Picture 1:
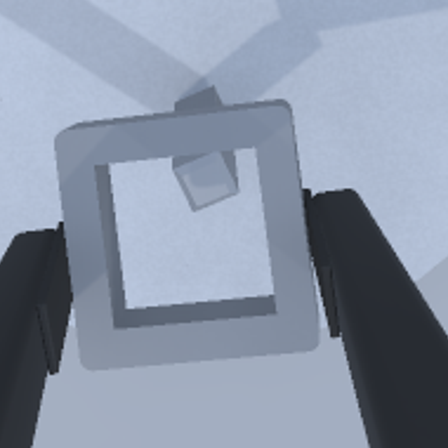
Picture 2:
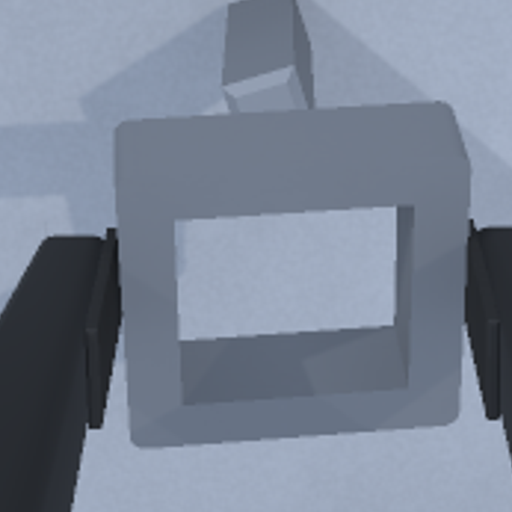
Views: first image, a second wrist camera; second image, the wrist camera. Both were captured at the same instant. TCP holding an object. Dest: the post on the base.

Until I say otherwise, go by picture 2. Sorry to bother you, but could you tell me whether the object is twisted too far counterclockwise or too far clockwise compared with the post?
Clockwise
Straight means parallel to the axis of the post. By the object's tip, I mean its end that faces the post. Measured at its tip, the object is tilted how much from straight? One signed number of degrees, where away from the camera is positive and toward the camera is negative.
-14°
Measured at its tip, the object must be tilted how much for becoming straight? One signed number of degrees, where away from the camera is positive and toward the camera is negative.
+14°
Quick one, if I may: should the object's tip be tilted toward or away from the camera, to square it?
Away
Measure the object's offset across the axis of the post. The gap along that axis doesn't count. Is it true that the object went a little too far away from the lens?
Yes
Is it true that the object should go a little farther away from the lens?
No
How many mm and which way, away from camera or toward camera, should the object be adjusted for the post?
4 mm toward the camera.
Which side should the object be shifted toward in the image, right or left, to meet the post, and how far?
Left, 1 mm
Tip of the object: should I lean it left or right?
Right.
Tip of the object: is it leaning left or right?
Left.
